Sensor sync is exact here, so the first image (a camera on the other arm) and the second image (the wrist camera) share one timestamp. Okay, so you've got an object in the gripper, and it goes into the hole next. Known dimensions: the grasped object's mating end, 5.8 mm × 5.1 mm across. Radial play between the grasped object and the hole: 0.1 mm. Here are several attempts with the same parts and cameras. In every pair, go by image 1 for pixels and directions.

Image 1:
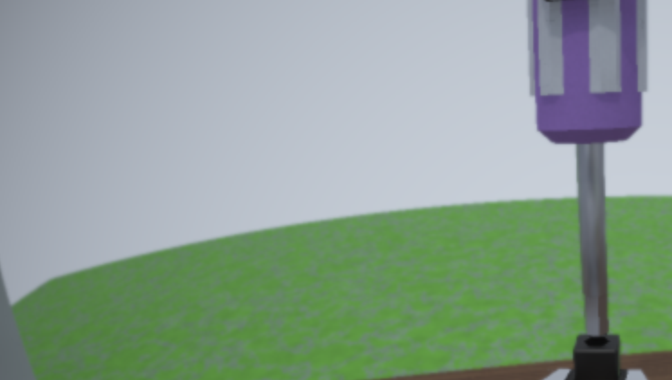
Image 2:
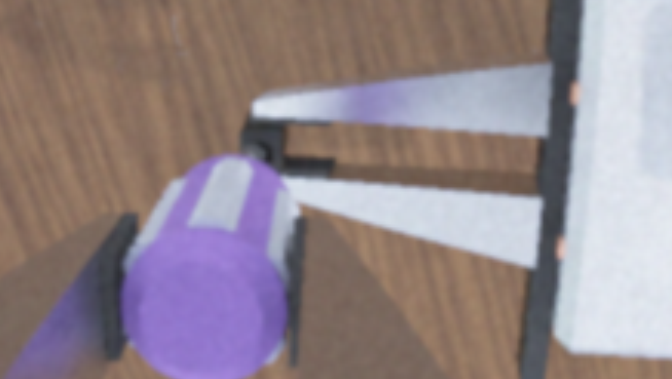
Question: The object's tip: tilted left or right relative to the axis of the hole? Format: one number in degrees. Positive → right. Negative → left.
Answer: 0.0
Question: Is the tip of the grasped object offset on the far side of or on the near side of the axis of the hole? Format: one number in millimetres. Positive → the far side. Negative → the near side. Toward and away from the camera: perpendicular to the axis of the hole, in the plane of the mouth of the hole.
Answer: 2
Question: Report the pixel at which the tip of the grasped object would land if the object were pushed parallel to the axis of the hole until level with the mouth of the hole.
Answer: (597, 338)
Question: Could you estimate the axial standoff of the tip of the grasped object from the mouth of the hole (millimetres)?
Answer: 1

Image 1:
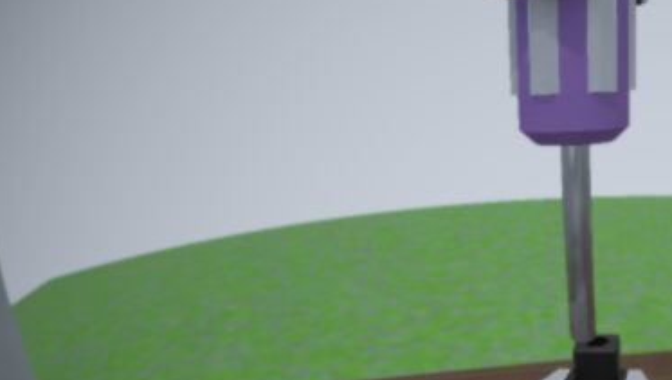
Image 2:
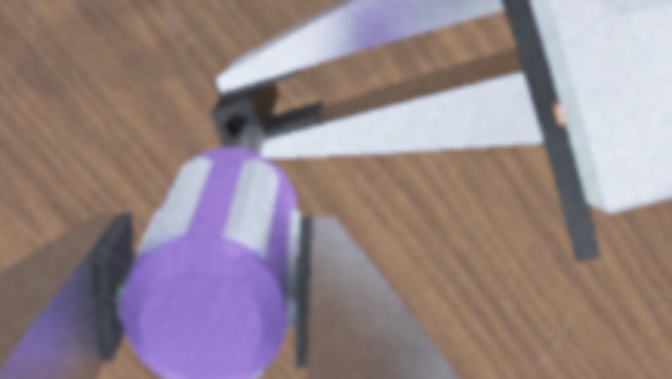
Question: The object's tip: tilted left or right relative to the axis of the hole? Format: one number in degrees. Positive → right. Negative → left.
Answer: -0.2
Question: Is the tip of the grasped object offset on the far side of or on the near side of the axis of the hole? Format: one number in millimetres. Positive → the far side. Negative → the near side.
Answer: -2
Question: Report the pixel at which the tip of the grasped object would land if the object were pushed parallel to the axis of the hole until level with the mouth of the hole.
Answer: (583, 346)
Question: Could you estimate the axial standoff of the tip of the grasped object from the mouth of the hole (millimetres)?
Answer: 2
